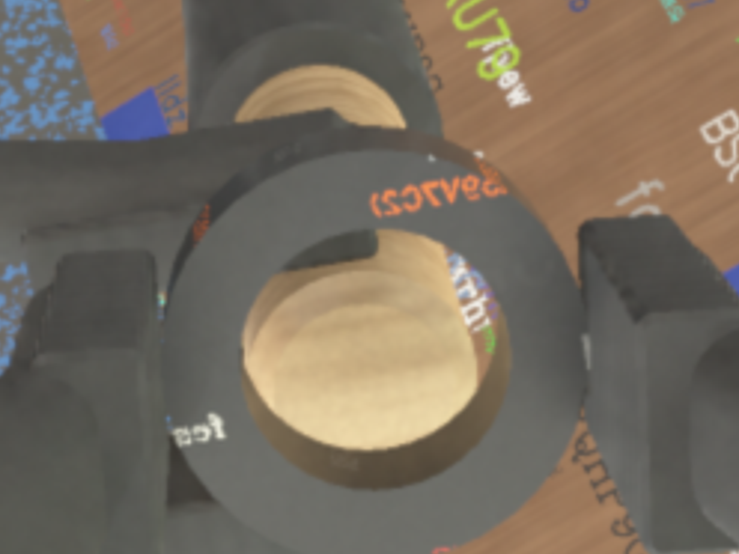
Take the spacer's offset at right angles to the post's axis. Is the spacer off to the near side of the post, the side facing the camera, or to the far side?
near

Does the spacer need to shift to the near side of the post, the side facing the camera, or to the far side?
far

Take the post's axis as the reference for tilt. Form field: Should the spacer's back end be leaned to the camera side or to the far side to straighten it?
The back end should be leaned 7° to the far side.

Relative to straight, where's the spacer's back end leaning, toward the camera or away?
It's leaning toward the camera.

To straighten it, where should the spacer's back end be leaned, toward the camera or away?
It should be leaned away from the camera.
